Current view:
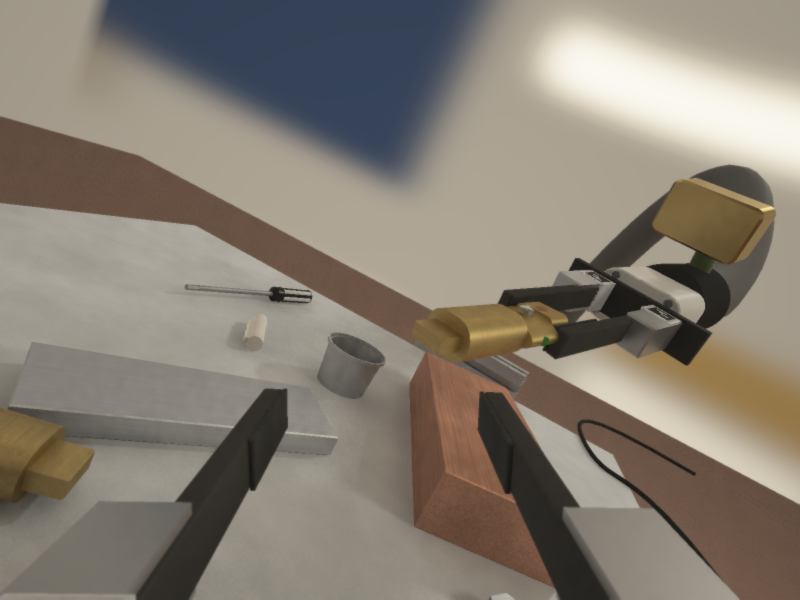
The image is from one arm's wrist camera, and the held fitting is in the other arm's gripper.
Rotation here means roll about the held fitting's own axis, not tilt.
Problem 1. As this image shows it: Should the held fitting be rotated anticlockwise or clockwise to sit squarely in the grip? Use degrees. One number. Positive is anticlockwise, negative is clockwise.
-8

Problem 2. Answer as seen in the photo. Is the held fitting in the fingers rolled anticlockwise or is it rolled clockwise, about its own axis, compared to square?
Anticlockwise
